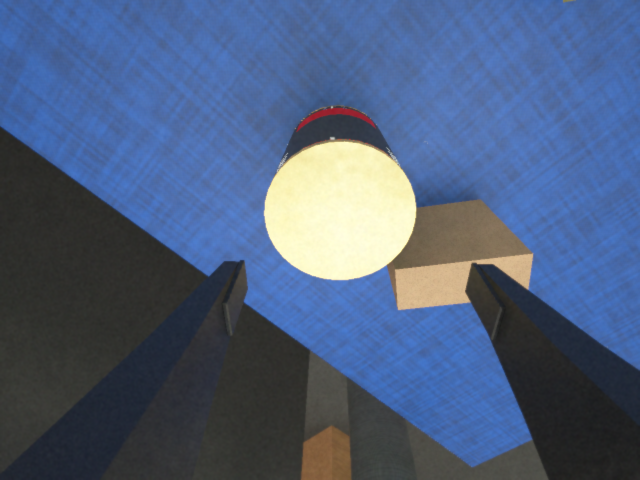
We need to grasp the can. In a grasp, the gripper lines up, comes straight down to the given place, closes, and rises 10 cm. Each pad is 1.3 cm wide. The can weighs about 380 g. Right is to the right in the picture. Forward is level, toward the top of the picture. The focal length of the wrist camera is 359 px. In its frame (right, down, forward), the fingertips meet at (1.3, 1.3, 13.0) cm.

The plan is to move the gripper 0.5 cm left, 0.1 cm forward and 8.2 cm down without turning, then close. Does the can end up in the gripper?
Yes.
